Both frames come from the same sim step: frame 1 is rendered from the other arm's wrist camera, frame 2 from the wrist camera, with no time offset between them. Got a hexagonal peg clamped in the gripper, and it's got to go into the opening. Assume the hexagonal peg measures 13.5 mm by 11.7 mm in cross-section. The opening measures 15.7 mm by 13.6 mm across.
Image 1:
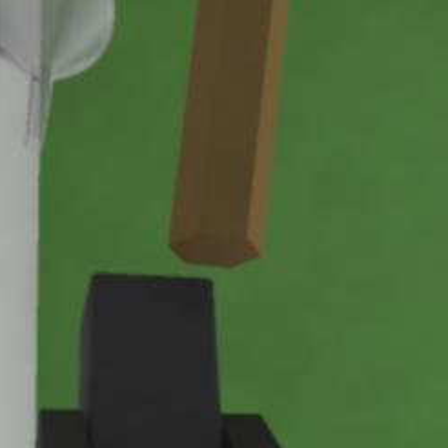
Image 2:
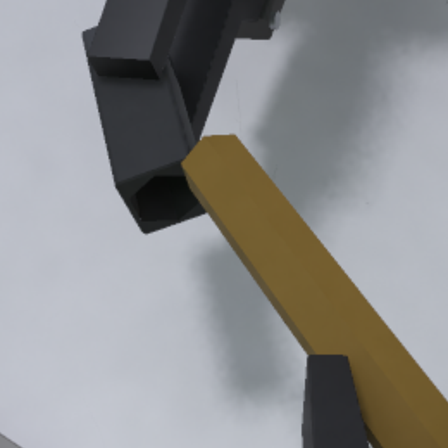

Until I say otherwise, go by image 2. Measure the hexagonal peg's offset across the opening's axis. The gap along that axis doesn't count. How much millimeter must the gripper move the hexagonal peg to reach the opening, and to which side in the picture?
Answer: 10.5 mm to the left
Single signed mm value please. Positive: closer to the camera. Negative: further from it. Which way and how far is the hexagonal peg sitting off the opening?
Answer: 9.5
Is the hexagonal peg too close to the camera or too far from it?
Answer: Too close
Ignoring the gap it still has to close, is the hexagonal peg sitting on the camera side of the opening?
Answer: Yes
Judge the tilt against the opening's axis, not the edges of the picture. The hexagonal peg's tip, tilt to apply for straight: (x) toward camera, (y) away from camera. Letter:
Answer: x
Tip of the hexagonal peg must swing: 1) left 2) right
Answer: 2
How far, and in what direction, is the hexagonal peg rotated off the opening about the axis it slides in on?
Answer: 3 degrees clockwise
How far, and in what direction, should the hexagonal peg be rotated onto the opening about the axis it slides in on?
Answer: 3 degrees counterclockwise
